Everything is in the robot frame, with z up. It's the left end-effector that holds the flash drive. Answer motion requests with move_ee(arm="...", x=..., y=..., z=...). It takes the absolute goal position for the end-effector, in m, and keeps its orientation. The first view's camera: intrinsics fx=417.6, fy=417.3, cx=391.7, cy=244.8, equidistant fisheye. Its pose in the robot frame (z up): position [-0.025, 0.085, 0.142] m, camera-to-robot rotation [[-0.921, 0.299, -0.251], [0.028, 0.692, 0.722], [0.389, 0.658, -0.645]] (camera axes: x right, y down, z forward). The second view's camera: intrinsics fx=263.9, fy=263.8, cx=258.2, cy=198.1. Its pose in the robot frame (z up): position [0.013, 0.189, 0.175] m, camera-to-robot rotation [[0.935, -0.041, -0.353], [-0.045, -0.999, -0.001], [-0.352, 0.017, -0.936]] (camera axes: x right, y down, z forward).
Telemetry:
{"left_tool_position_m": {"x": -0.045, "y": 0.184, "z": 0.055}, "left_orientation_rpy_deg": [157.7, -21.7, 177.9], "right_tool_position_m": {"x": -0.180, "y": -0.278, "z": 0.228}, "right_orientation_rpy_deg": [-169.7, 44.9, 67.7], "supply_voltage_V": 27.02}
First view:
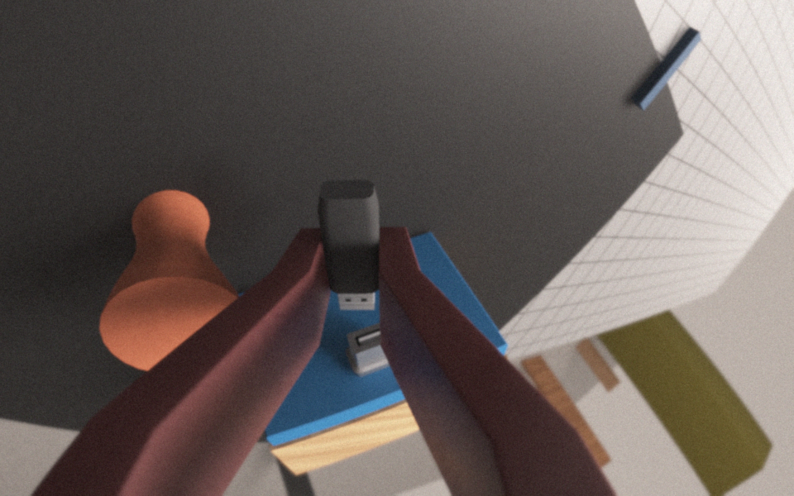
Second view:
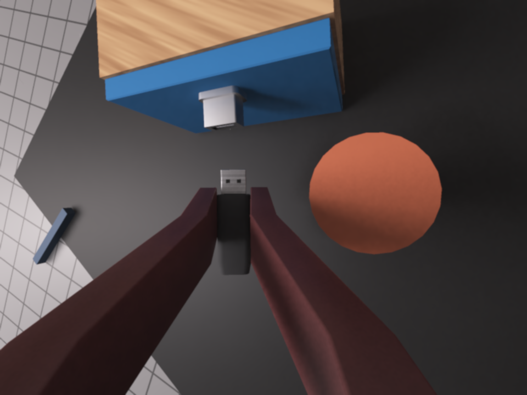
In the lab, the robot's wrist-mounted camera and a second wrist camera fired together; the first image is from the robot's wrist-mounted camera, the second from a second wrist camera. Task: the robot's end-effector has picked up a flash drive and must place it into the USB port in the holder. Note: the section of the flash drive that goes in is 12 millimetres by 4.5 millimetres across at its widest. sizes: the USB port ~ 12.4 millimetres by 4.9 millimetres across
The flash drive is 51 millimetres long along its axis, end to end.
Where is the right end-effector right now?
{"x": -0.180, "y": -0.278, "z": 0.228}
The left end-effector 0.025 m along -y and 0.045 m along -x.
move_ee(arm="left", x=-0.090, y=0.159, z=0.055)
